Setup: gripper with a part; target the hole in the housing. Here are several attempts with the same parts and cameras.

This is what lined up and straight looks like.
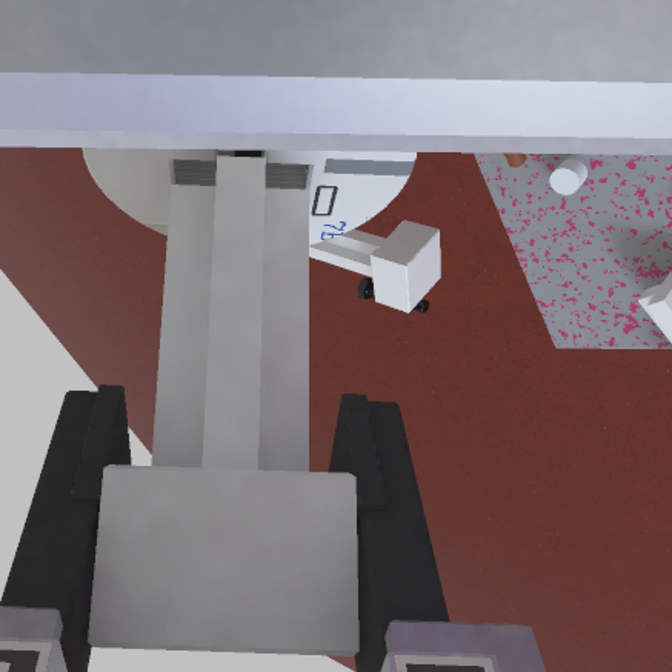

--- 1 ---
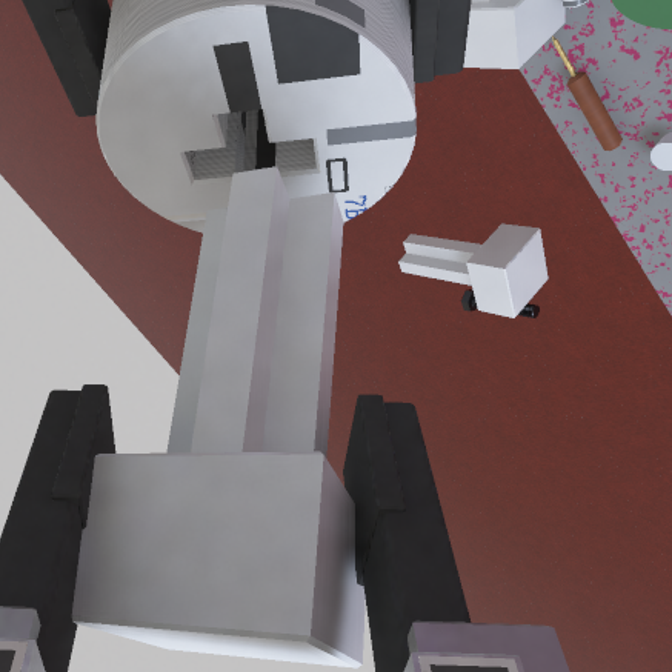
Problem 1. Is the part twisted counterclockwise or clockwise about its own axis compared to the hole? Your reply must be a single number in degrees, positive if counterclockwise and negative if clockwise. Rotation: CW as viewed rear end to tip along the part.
9

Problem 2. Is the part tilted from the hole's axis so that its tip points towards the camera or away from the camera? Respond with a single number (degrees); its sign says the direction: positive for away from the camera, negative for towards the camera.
2

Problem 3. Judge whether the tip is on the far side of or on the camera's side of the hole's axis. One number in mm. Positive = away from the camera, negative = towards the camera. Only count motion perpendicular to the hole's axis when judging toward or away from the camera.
1.0
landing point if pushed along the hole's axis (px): (276, 166)
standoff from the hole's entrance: 17.1 mm

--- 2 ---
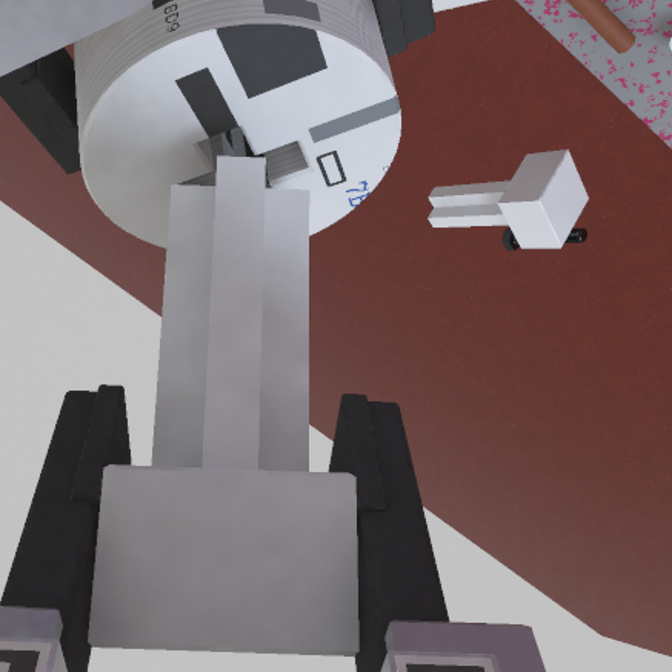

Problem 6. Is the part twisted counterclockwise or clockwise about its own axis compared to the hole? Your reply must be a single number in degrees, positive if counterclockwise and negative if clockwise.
-22

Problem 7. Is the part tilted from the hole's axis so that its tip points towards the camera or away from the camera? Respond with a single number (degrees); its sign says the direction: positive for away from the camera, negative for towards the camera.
-2

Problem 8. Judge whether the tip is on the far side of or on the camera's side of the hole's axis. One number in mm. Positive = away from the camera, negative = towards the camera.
-5.6
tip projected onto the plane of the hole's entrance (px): (234, 166)
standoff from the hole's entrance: 11.4 mm
